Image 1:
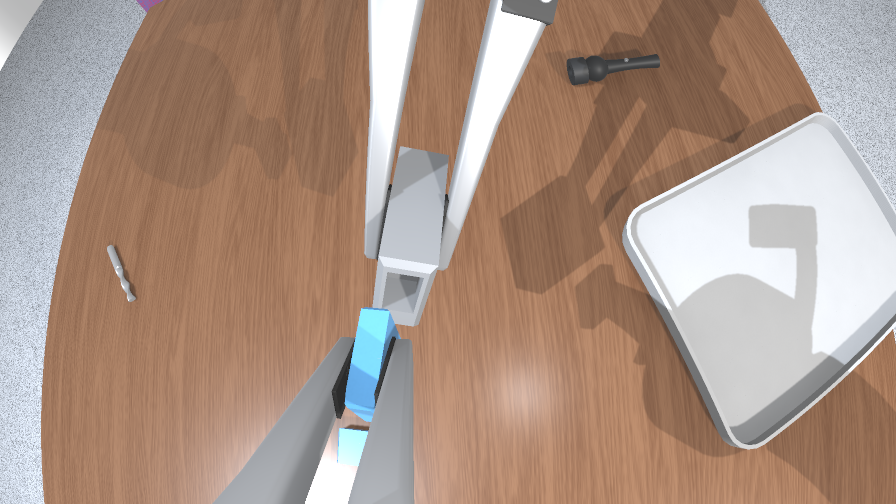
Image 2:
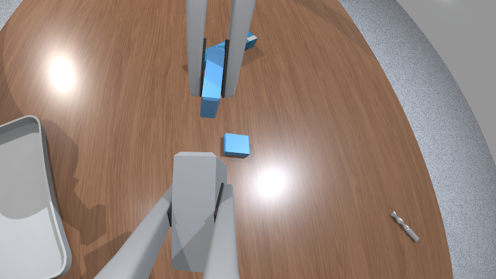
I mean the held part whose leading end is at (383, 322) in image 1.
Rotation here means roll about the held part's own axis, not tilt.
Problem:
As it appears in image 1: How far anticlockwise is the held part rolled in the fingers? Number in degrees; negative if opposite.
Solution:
0
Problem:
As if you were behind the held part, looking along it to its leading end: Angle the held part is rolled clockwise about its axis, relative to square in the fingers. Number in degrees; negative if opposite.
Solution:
0
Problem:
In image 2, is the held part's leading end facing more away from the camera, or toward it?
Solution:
toward
